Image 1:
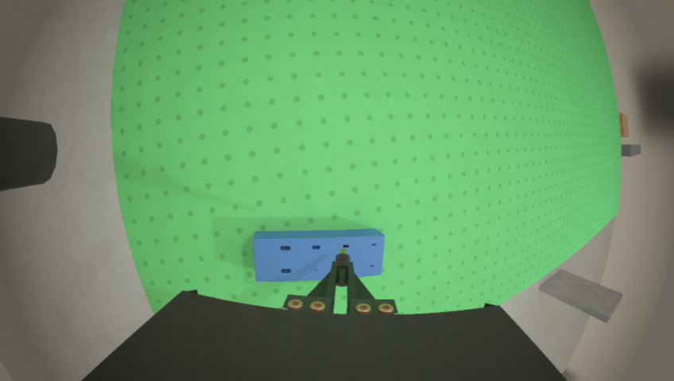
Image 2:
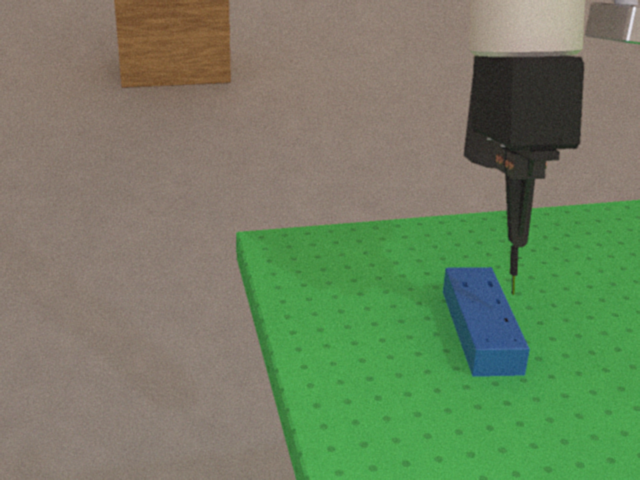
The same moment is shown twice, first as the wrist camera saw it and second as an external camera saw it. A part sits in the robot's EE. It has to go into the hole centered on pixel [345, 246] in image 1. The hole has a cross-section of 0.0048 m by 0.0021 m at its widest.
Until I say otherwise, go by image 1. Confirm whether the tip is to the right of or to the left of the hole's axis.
left
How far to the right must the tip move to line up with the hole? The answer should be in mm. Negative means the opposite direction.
6.6
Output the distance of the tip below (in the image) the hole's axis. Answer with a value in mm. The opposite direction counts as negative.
-4.3
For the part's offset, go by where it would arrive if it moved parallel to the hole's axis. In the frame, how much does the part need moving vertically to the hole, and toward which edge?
4.3 mm, toward the bottom edge
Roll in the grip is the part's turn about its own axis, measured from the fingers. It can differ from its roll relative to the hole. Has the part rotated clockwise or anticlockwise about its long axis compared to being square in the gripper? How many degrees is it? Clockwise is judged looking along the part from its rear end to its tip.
Hard to tell from this view: probably between 24° clockwise and 22° anticlockwise. I'd look again from closer, or from another side.
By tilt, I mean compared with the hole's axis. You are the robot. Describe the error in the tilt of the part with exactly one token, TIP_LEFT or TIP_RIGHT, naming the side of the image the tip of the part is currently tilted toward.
TIP_RIGHT
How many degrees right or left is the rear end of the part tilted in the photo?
15° left.
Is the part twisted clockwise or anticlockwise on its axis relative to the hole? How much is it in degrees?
Unclear from this view: probably between 22° clockwise and 24° anticlockwise. A closer look or another angle would help.
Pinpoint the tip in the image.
(343, 249)
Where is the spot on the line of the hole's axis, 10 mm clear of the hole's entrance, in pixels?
(349, 250)
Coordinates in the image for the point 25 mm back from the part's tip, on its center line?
(342, 263)
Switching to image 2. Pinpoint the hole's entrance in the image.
(506, 320)
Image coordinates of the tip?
(512, 294)
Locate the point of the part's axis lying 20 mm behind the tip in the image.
(513, 266)
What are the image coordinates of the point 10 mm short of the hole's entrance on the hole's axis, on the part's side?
(508, 308)
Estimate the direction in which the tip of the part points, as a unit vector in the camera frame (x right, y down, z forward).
[0.02, 0.97, 0.24]
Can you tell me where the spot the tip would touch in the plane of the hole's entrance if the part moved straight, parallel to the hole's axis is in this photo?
(509, 314)
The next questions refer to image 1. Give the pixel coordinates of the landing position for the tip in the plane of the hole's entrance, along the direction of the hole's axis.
(337, 241)
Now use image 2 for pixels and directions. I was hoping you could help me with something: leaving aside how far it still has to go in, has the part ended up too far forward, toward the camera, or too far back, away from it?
back
